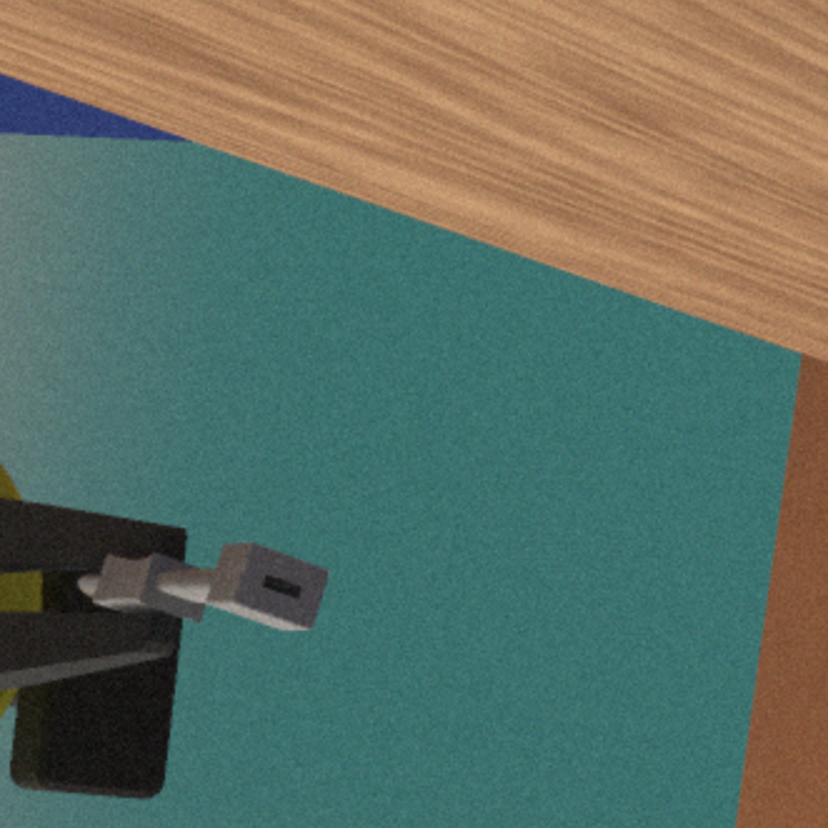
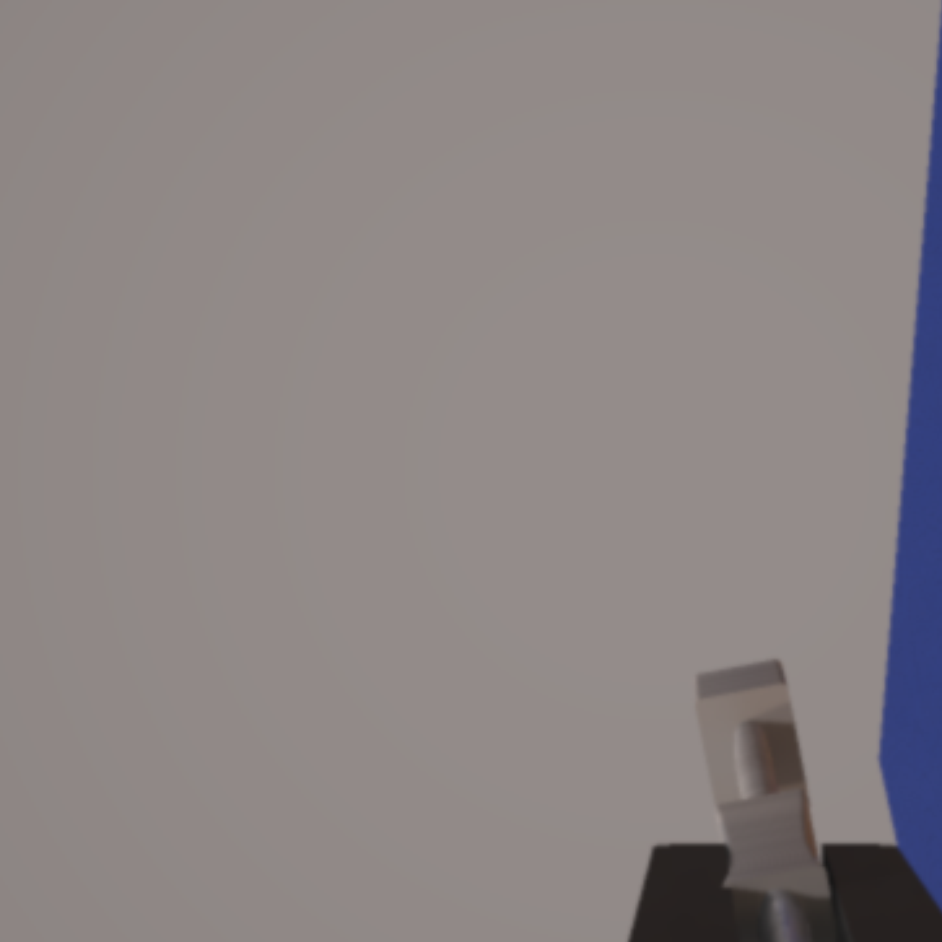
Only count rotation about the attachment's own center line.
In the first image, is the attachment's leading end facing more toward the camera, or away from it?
Toward

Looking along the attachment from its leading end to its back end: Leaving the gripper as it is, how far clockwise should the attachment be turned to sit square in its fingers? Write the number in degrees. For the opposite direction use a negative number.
-11

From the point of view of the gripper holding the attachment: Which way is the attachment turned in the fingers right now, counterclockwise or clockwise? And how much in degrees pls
Counterclockwise, 11°
